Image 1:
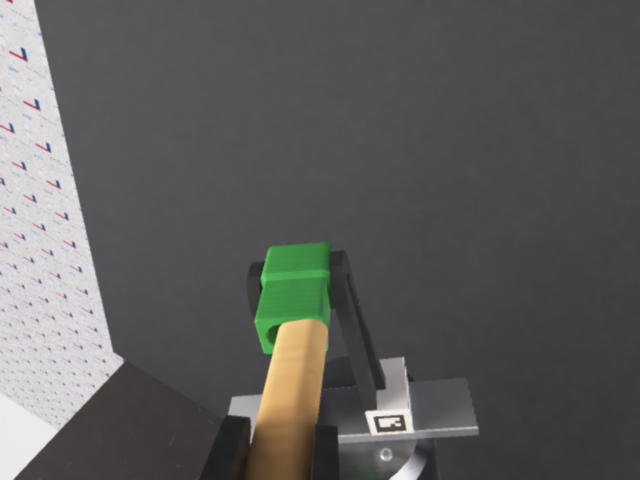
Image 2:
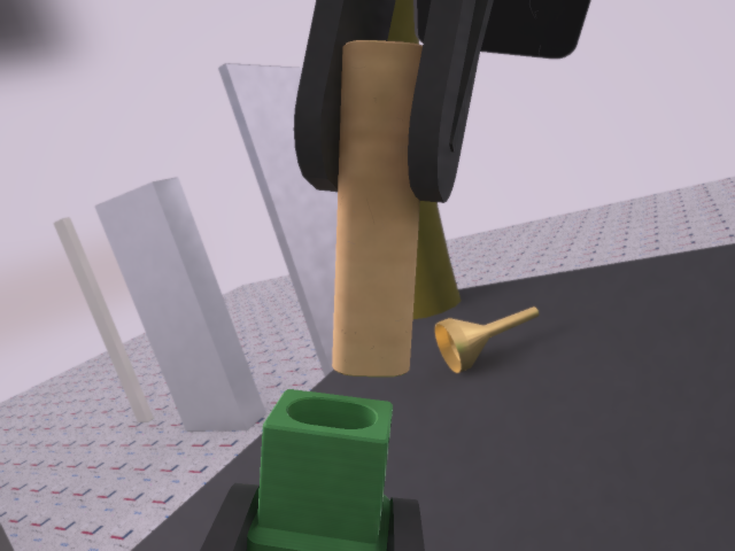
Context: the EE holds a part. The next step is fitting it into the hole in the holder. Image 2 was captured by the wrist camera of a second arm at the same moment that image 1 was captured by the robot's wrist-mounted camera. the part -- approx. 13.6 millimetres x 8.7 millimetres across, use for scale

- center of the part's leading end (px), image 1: [303, 330]
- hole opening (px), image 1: [291, 336]
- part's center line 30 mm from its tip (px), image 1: [284, 433]
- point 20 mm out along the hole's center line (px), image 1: [282, 395]
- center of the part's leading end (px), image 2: [370, 368]
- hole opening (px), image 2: [332, 412]
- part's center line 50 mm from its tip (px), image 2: [385, 67]
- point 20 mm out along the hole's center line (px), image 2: [341, 293]
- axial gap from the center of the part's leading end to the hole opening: 5 mm
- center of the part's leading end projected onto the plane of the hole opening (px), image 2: [368, 397]
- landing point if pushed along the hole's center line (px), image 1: [305, 316]

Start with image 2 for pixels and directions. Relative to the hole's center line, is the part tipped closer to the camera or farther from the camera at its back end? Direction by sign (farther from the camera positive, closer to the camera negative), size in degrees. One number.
0

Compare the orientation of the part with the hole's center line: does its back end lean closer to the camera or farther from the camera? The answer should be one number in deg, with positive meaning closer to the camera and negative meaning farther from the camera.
0

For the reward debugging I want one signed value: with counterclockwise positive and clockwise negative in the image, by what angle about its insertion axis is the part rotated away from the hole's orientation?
10°

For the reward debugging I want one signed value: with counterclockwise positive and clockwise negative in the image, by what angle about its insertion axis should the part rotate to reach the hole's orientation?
-10°

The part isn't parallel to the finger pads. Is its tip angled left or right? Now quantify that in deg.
right, 2°

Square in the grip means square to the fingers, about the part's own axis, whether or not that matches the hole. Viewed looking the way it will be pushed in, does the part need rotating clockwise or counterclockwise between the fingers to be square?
clockwise

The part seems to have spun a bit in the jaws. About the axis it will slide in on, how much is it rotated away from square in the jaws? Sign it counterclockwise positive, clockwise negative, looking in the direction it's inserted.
22°

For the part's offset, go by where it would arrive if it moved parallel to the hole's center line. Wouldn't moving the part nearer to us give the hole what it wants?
Yes
